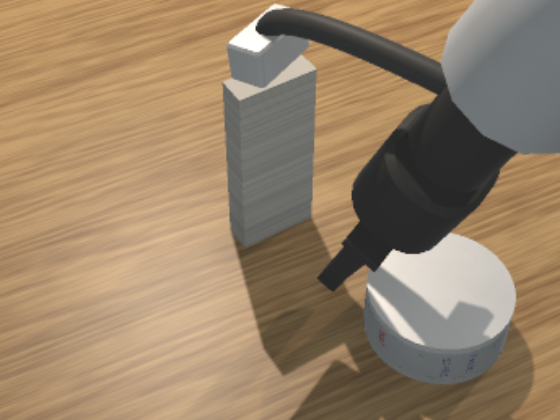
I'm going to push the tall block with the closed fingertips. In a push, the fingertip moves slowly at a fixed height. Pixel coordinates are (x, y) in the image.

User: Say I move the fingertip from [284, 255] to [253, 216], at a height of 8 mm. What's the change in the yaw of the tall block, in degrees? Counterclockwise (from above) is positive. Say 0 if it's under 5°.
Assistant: -37
